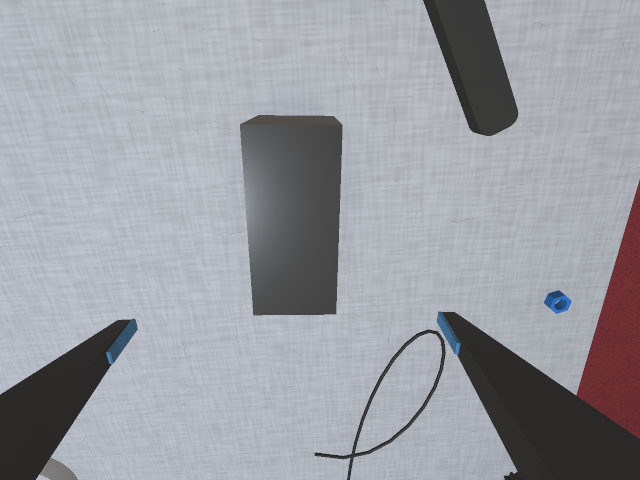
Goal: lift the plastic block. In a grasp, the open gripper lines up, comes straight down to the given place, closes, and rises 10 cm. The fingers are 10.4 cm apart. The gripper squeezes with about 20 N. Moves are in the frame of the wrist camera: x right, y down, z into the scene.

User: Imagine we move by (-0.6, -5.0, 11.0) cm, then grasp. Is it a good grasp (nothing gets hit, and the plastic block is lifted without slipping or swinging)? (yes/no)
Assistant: yes

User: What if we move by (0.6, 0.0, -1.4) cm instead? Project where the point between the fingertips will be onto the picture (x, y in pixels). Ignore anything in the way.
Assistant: (304, 330)

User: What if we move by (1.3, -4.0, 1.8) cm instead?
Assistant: (324, 208)
